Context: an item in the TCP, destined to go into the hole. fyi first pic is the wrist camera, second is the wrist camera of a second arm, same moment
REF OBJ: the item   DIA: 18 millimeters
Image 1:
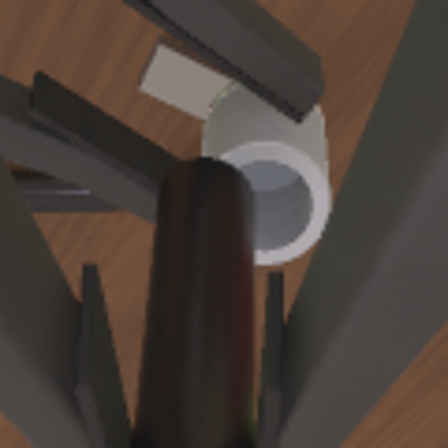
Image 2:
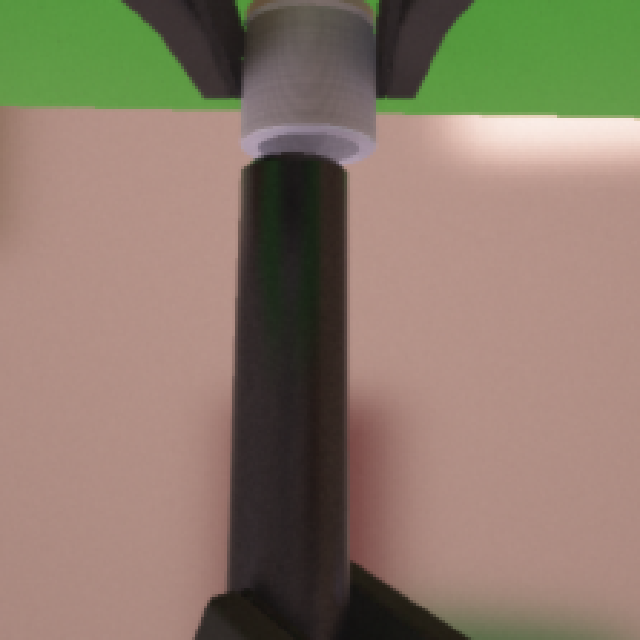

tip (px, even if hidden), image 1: (206, 200)
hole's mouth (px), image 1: (264, 207)
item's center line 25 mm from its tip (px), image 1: (202, 282)
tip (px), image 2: (294, 165)
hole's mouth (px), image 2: (308, 149)
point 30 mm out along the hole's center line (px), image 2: (306, 312)
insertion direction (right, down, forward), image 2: [0.00, -0.96, 0.28]
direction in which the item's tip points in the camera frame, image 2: [0.00, -0.96, 0.28]
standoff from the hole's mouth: 7 mm
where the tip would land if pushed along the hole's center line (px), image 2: (295, 128)
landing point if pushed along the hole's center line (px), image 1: (207, 180)
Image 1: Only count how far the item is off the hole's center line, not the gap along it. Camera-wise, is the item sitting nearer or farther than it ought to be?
nearer
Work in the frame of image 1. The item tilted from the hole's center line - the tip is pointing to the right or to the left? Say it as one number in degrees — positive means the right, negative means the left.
0
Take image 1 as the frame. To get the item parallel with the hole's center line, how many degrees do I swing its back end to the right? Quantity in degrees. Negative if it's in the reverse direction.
0
